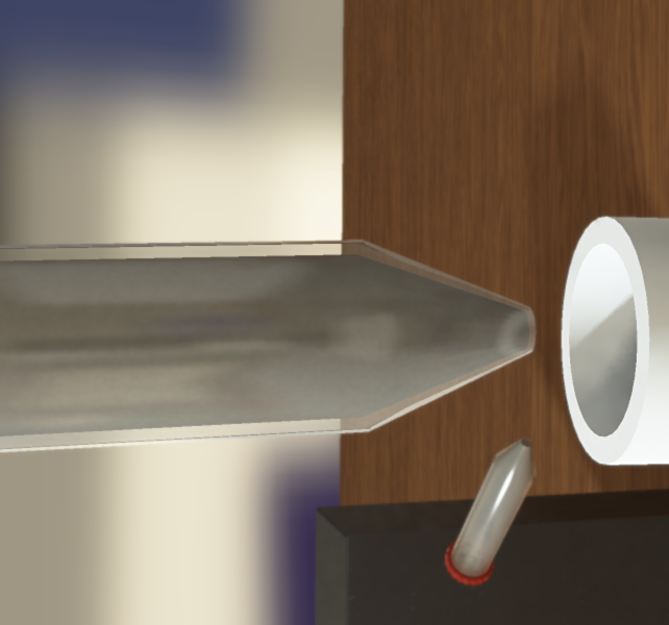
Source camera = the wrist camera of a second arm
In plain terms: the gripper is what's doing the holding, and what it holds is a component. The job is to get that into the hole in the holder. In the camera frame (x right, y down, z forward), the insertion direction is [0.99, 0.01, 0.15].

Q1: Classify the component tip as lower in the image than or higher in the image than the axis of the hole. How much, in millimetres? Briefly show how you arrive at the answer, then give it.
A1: Tip at (528, 329), hole at (599, 340)
Gap along the axis ≈ 11.1 mm
Pushed straight in, it lands at (603, 330)
Its miss has a component of 10.1 px up in the image
Scale that way ≈ 6.91 px/mm
Offset = 10.1 / 6.91 = 1.5 mm
=> 1.5 mm higher
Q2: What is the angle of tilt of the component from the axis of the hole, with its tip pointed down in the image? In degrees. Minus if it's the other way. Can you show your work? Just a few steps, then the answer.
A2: Tip at (528, 329)
50 mm back along its center line: (164, 342)
If it were straight, that would be at (165, 327)
The difference has a component of 14.8 px down in the image
At about 7.53 px/mm, that's 14.8 / 7.53 = 2.0 mm
Its rear end leans asin(2.0 / 50) = 2° that way, so its tip points up in the image
=> -2
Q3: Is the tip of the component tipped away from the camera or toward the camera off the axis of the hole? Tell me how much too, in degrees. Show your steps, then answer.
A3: If it were straight, the component would be seen about 74° from end-on
It's seen about 72° from end-on
Its rear end leans 74 - 72 = 2° toward the camera, so its tip points away from the camera
=> 2° away
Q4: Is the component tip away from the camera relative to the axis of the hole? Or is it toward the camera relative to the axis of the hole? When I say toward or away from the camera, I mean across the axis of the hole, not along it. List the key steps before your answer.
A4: Tip at (528, 329), hole at (599, 340)
Gap along the axis ≈ 11.1 mm
Pushed straight in, it lands at (603, 330)
Its miss has a component of 4.1 px toward the camera
Scale that way ≈ 2.44 px/mm
Offset = 4.1 / 2.44 = 1.7 mm
=> Toward
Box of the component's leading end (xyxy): [521, 306, 535, 352]
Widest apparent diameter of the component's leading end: 46 px
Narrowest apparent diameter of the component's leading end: 14 px
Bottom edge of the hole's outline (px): (599, 436)
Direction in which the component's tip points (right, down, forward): [0.98, -0.03, 0.18]
